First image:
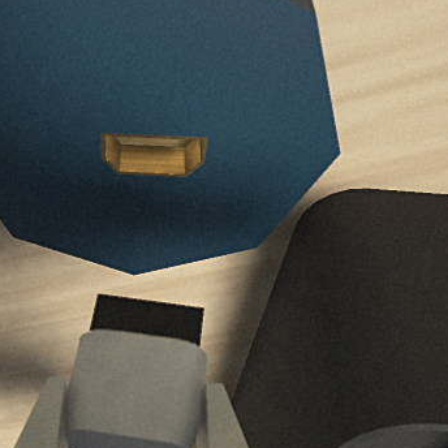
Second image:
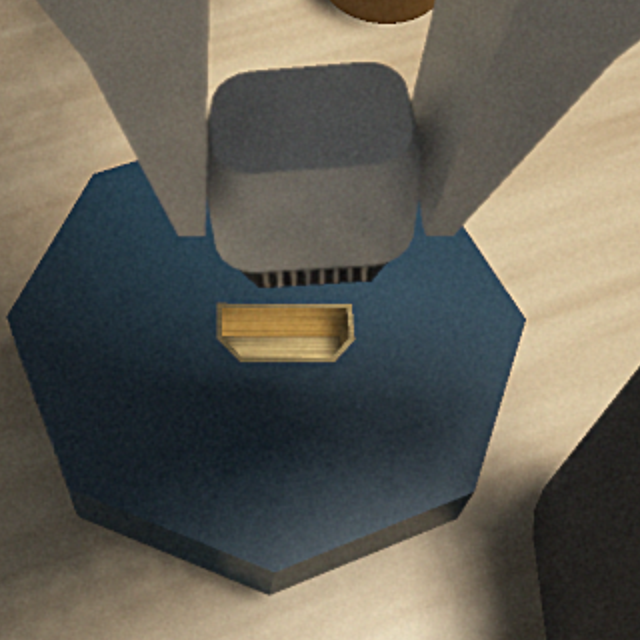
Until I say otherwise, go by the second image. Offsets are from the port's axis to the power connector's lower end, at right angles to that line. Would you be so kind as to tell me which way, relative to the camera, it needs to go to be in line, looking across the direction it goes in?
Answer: Away from the camera
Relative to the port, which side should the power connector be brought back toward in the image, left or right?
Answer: Left
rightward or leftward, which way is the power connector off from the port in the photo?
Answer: rightward
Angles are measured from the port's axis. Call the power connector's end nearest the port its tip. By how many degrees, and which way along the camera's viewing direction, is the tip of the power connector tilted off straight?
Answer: 5.5° away from the camera
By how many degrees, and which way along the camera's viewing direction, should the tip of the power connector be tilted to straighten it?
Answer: 5.5° toward the camera
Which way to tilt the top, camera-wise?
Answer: Away from the camera.
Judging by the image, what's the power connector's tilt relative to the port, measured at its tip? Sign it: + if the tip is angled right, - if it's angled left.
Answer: 5.9°
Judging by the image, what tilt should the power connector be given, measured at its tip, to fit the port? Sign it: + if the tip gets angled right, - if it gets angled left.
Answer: -5.9°
